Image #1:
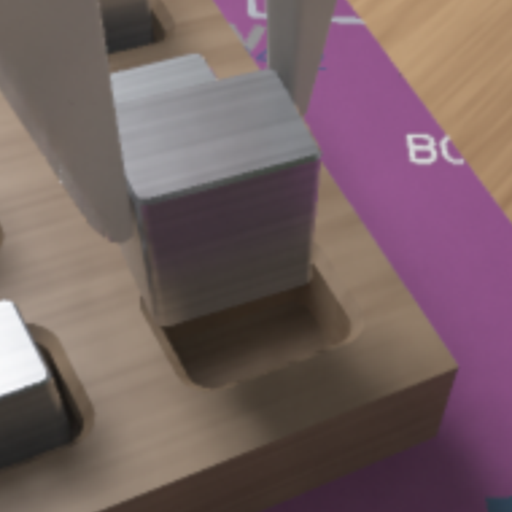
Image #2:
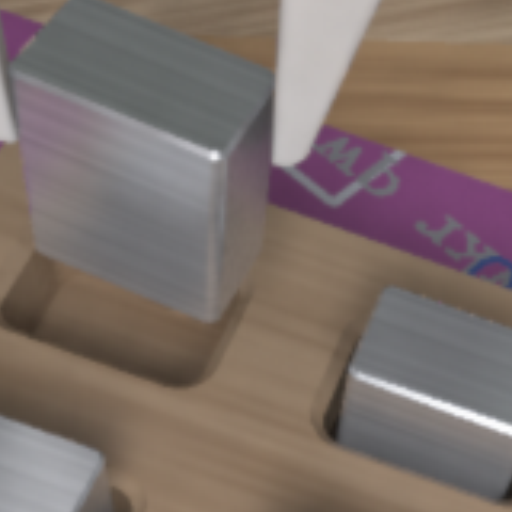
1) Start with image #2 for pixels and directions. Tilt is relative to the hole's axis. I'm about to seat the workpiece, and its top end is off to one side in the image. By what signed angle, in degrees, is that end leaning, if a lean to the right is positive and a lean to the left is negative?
2.5°
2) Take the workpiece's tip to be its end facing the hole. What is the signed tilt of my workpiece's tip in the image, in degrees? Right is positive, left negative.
-2.5°
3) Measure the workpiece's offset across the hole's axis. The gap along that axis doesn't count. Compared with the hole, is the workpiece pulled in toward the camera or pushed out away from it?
Pulled in
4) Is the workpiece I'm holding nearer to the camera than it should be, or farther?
It's nearer than it should be.
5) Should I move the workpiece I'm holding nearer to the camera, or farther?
I should move it farther.
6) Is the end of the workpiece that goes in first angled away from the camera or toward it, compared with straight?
toward
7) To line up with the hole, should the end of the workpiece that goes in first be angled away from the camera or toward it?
away
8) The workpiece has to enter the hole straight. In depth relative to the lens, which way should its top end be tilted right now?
Toward the lens
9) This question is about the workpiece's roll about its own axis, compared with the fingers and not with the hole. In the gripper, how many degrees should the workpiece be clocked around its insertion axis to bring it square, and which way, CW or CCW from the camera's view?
22.6° CCW
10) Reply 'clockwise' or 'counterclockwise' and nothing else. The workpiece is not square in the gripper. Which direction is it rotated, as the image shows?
clockwise
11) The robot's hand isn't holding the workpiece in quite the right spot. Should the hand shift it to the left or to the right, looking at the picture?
It should shift it to the left.
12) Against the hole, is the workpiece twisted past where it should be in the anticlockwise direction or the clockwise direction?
clockwise
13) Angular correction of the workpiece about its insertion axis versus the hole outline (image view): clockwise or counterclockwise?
counterclockwise
